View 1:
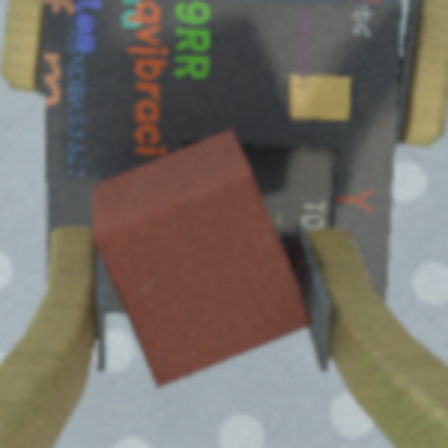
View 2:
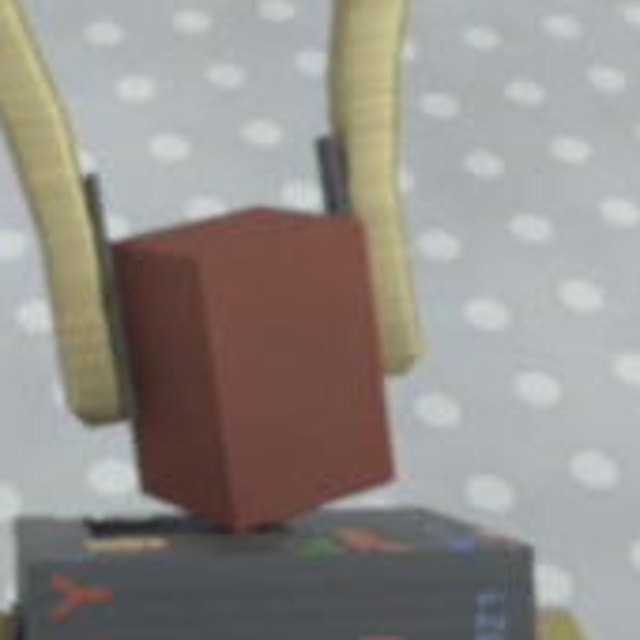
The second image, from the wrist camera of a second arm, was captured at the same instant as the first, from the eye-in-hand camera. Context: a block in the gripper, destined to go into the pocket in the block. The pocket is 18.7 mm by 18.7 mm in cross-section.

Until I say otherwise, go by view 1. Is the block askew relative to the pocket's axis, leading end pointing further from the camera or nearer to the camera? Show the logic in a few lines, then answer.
If it were straight, the block would be seen about 26° from end-on
It's seen about 13° from end-on
Its rear end leans 26 - 13 = 13° nearer to the camera, so its leading end points further from the camera
=> further
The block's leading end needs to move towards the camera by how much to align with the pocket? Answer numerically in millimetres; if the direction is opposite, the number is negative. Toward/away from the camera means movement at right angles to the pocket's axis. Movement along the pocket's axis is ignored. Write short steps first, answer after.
View 1: leading end at (190, 224), pocket at (258, 215)
View 2: leading end at (266, 490), pocket at (184, 525)
Let g be the gap along the axis, d the offset away from view 1's camera, and s the offset to the right in view 1
s ≈ -7.9 mm
In view 1 it looks 2.2 mm out along the axis: 0.42 g + 0.91 d + 0.04 s = 2.2
In view 2 it looks 3.2 mm out along the axis: 1.0 g + 0.09 d = 3.2
Solving: g = 3.1 mm, d = 1.3 mm
=> 1.3
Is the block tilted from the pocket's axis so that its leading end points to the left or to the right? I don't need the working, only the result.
left
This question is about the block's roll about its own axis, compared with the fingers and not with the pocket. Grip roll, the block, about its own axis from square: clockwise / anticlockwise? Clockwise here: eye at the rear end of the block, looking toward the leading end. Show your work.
Across its leading end, its midline runs from (125, 251) to (255, 197)
Square in the fingers, that would run from (120, 224) to (260, 225)
So it's rolled about 23° anticlockwise
=> anticlockwise
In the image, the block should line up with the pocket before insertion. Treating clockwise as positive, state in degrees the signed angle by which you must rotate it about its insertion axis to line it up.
+24°
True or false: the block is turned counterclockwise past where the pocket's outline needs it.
True
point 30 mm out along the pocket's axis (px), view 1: (242, 337)
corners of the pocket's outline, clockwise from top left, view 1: (182, 140), (338, 148), (332, 289), (180, 279)
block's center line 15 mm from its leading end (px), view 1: (197, 255)
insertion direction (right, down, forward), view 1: [0.14, -0.28, 0.95]
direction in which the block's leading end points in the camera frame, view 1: [0.00, -0.07, 1.00]
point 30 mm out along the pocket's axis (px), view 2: (178, 211)
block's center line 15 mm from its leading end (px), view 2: (245, 339)
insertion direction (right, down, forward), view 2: [0.02, 1.00, -0.04]
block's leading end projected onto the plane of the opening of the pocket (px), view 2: (267, 522)
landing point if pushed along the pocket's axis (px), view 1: (192, 213)
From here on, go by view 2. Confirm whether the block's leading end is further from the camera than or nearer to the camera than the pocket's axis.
further
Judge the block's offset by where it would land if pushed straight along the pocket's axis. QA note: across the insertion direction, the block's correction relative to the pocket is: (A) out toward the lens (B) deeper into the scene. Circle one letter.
A
